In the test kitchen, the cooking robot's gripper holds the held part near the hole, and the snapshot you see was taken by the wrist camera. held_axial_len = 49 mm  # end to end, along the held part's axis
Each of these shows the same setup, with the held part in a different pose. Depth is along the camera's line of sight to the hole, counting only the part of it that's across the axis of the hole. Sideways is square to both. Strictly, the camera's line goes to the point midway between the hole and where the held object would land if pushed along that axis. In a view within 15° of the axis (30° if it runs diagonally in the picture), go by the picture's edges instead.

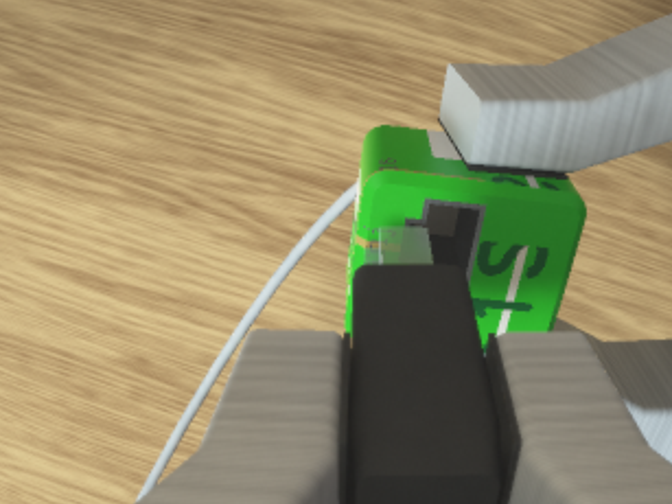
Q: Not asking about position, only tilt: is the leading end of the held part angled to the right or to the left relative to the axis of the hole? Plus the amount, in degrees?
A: 0°
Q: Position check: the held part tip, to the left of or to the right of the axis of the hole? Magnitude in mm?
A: 7 mm left
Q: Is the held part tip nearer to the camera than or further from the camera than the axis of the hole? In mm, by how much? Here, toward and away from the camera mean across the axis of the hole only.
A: 1 mm further
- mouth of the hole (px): (447,245)
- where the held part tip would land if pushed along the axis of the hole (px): (401,259)

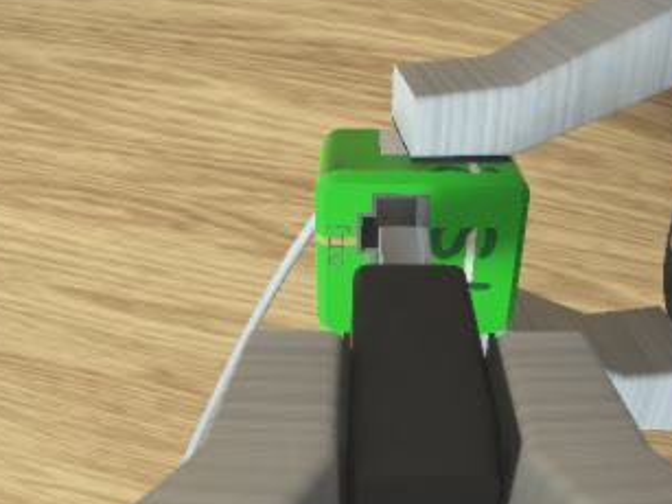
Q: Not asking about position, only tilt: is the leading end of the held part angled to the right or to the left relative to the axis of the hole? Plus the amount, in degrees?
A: 0°
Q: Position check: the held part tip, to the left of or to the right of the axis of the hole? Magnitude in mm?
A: 0 mm
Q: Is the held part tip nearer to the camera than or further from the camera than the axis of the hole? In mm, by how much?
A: 0 mm
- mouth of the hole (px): (399,234)
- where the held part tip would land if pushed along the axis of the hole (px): (399,234)

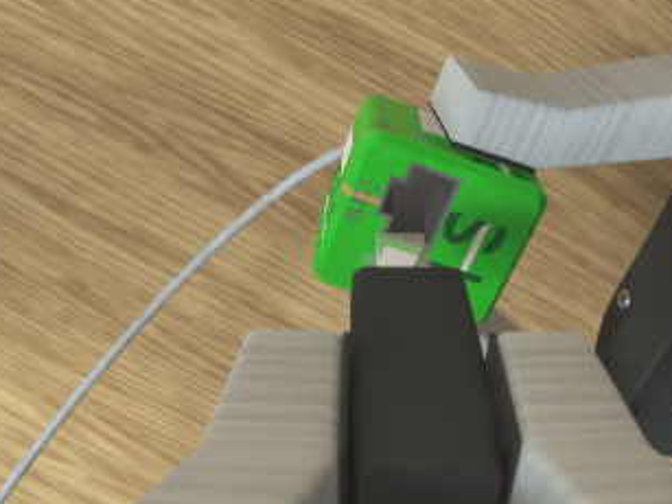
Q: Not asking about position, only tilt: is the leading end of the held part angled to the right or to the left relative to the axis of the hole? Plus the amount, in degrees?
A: 1° left
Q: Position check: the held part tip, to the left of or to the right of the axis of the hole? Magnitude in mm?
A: 4 mm left
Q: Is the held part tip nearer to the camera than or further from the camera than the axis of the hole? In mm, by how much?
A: 2 mm further
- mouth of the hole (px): (421,207)
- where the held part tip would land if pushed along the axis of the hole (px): (395,221)

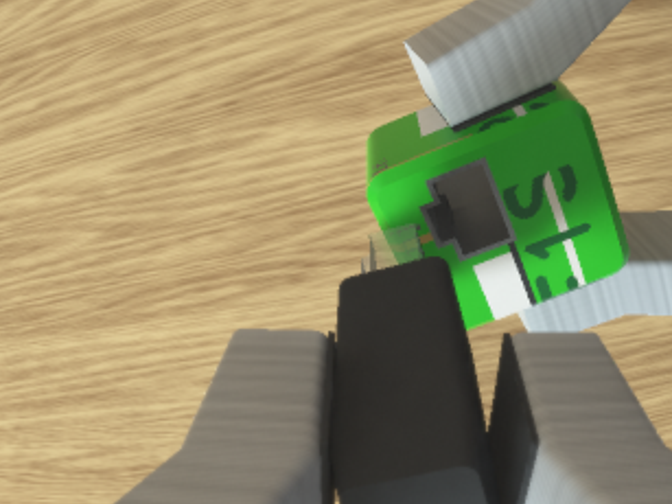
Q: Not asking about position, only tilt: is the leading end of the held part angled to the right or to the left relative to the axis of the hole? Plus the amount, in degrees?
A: 0°
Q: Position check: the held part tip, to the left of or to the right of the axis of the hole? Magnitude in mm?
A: 11 mm left
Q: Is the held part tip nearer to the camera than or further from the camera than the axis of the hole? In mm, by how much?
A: 6 mm further
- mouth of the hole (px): (472,211)
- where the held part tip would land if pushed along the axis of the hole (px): (402,261)

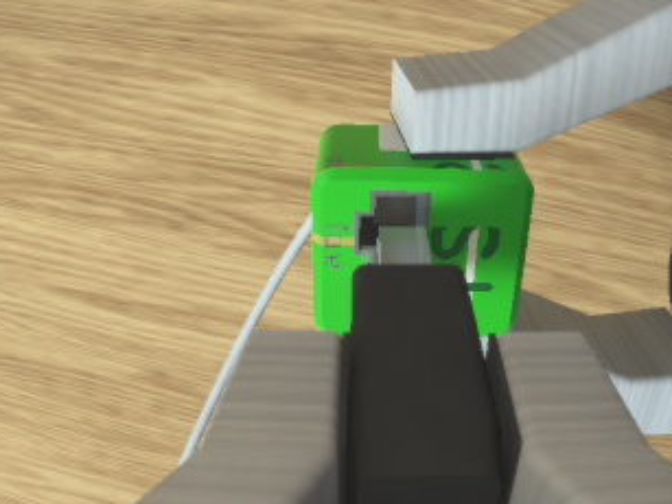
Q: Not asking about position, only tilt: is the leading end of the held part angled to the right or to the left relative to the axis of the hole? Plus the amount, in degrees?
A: 0°
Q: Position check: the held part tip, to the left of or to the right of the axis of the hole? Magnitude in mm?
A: 0 mm
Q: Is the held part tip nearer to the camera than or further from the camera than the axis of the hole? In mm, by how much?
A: 2 mm further
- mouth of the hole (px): (398,233)
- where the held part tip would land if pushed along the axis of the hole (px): (398,244)

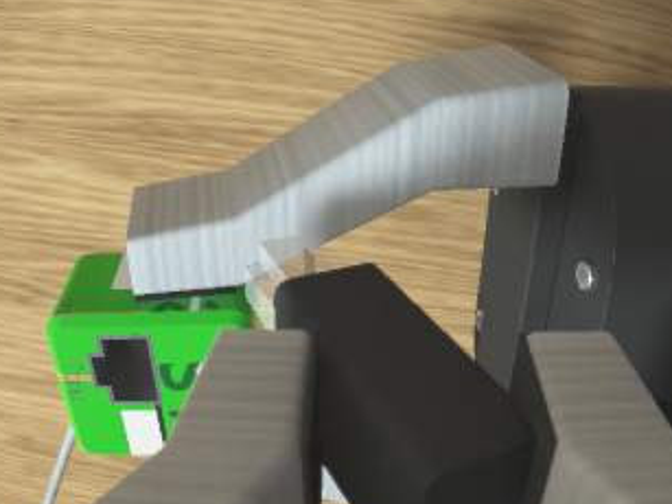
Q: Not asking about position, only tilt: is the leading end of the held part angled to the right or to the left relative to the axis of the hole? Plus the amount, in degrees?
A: 20° left
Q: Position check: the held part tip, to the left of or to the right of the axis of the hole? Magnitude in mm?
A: 20 mm right
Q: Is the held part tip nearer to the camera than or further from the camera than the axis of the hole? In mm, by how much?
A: 22 mm nearer
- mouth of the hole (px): (130,370)
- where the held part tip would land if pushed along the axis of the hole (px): (281,269)

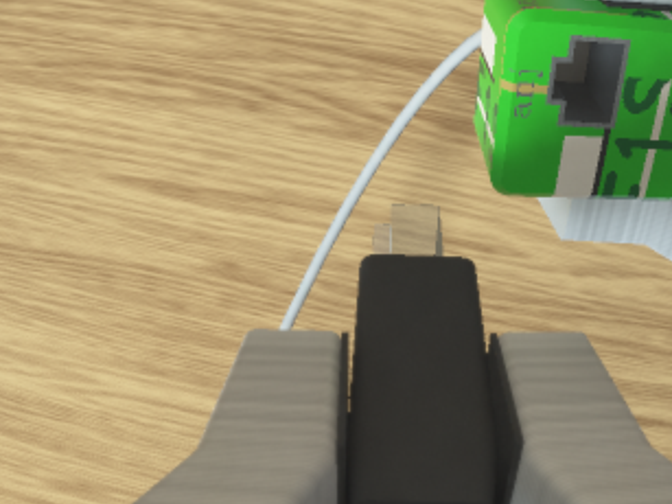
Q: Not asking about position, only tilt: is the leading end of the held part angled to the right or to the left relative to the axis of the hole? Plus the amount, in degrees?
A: 2° right
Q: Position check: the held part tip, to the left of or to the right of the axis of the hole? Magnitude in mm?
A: 31 mm left
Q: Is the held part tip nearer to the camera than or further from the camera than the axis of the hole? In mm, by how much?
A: 10 mm further
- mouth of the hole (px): (593,83)
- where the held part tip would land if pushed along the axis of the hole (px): (410,205)

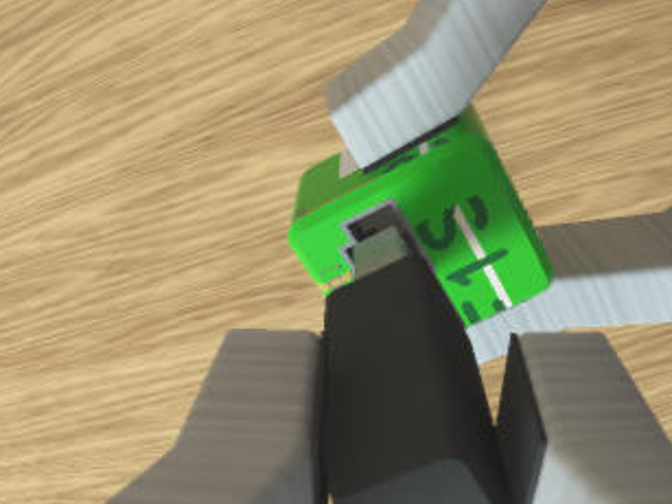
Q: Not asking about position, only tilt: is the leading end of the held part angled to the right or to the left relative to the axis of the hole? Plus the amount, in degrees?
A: 2° left
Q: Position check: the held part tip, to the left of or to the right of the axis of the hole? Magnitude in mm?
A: 0 mm
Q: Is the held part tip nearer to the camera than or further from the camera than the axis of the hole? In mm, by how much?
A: 2 mm further
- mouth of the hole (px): (388,247)
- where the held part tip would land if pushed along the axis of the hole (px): (391,256)
